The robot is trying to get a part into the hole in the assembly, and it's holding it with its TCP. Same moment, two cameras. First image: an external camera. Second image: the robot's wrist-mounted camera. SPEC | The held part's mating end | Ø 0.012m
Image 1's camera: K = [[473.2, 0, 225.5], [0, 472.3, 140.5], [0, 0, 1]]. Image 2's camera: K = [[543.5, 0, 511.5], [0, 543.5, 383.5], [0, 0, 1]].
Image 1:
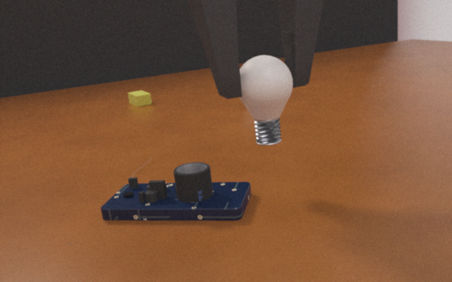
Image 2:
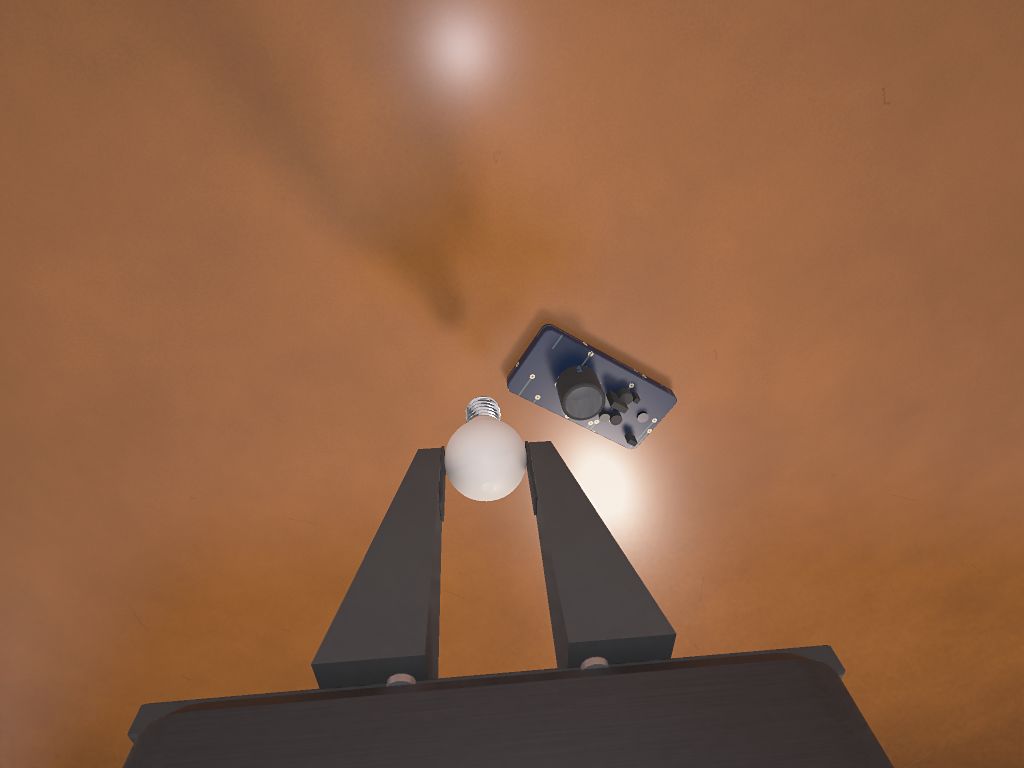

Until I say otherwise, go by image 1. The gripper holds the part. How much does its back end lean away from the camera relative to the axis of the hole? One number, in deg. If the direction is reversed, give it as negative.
0

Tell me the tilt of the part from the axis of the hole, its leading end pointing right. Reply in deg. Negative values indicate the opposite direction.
0

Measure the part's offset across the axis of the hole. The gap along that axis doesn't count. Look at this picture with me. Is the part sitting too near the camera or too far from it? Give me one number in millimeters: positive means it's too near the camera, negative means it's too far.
-9 mm

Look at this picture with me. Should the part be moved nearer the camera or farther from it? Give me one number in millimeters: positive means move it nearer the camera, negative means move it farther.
+9 mm

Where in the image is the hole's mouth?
[191, 168]

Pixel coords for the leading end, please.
[268, 142]

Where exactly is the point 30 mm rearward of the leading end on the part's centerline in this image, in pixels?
[263, 77]

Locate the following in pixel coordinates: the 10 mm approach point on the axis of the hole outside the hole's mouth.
[188, 146]

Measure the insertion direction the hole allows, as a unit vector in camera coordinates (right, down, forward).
[0.10, 0.95, 0.28]

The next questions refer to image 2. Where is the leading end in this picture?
[482, 409]

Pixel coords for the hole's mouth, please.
[583, 402]

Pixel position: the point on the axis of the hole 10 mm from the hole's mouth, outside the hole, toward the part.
[589, 418]

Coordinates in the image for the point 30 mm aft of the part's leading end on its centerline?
[486, 466]

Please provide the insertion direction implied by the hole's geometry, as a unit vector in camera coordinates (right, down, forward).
[-0.08, -0.52, 0.85]

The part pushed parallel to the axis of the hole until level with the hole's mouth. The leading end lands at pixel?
[482, 400]

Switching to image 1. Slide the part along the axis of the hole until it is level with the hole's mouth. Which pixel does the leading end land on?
[269, 153]
